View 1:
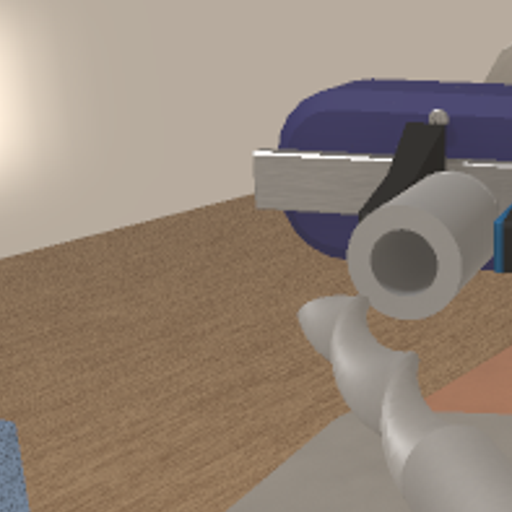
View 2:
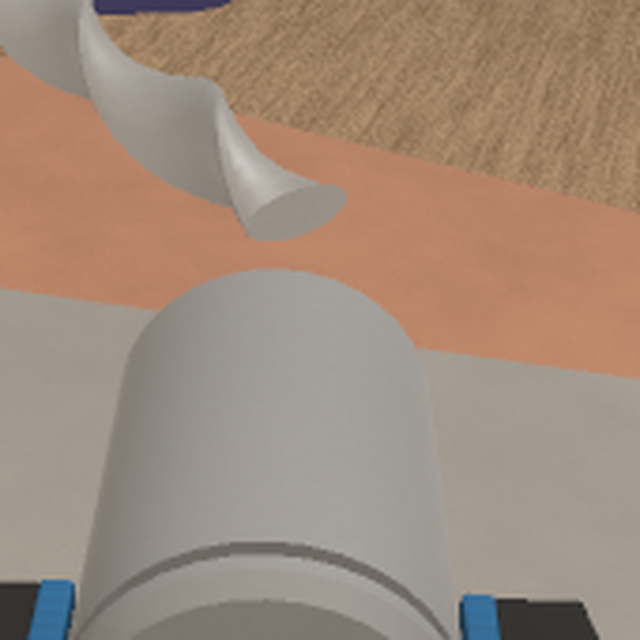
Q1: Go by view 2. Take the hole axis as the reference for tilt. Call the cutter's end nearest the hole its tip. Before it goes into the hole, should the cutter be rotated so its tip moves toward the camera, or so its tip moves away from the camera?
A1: It should be rotated so its tip moves toward the camera.
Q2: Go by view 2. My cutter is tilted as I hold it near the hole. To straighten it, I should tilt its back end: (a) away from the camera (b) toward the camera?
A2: a
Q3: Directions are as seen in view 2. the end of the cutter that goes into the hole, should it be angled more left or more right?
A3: left
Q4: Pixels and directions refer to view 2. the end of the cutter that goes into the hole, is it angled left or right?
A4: right
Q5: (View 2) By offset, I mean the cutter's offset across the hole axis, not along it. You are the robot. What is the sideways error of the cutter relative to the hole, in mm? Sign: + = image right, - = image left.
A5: +1.5 mm
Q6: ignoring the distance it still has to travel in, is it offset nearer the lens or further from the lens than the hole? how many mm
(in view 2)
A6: nearer the lens, 0.7 mm
